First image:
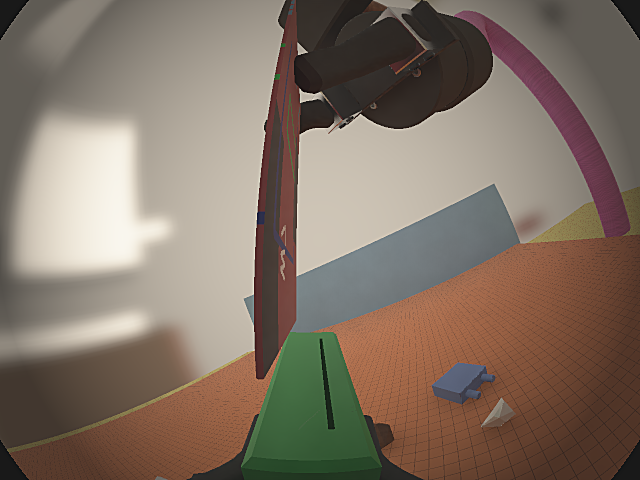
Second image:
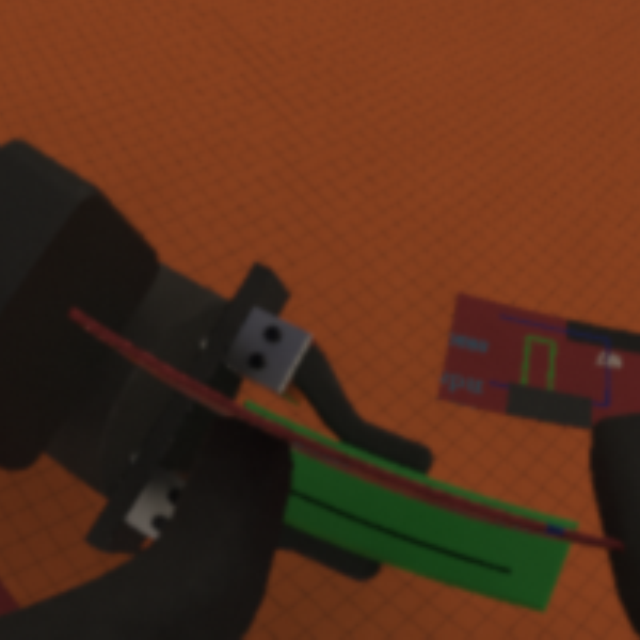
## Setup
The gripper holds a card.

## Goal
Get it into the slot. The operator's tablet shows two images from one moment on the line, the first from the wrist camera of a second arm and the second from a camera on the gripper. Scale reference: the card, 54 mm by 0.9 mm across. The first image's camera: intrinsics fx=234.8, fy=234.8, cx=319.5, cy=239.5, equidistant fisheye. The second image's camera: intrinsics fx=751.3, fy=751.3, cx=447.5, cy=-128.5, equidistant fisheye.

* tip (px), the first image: [286, 336]
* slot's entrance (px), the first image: [324, 368]
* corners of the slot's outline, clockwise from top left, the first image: [319, 339], [322, 339], [334, 425], [327, 425]
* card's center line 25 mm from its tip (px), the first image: [286, 225]
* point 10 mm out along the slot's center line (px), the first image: [324, 336]
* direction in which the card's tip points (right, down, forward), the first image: [0.01, 0.98, -0.21]
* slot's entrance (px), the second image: [380, 528]
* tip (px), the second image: [334, 465]
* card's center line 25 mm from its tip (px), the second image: [337, 464]
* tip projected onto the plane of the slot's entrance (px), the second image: [342, 469]
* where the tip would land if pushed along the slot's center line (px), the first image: [288, 389]
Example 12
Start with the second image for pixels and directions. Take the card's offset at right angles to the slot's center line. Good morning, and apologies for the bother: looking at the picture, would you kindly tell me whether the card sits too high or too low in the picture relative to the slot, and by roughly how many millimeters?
Too high, by 12.6 mm
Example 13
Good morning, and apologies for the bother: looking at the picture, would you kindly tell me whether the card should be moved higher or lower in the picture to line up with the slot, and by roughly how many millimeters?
Lower, by 12.6 mm
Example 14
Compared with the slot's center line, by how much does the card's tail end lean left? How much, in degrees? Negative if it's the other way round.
-7
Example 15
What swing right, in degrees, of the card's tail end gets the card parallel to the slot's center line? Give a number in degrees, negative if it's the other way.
-7
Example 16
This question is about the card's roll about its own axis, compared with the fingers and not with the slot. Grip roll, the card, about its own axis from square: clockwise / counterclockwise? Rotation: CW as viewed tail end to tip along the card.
clockwise
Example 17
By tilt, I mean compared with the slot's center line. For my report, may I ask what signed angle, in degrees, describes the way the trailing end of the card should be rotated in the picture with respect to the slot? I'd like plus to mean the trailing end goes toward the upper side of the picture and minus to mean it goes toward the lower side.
+3°
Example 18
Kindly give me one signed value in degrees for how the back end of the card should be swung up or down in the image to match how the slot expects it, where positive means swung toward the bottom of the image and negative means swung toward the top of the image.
-3°
